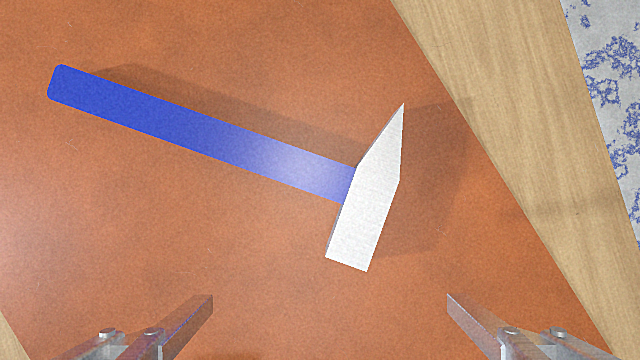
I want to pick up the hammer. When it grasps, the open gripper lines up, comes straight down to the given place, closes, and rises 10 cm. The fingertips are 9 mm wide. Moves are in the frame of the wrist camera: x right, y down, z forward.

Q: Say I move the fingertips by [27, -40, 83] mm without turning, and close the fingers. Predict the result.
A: It's held firmly, and lifts cleanly.
